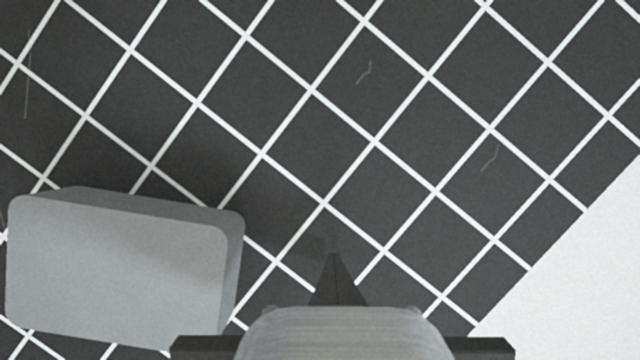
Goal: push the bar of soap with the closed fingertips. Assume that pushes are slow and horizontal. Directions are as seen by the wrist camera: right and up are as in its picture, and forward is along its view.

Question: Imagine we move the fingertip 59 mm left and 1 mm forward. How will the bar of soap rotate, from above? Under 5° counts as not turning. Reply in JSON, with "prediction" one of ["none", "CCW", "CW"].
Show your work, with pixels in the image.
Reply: The push goes from (333, 262) to (205, 261).
In the image, it goes mostly left.
The center of mass is at (134, 265). Projected to the push's height, it's at (141, 260).
The push's line passes through the center of mass.
Pushing left, through the center of mass, slides it with almost no turn.
Answer: {"prediction": "none"}

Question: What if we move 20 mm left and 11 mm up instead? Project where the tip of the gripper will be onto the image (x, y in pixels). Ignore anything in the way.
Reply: (290, 239)

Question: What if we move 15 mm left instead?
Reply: (300, 262)

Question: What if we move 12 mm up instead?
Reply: (333, 237)
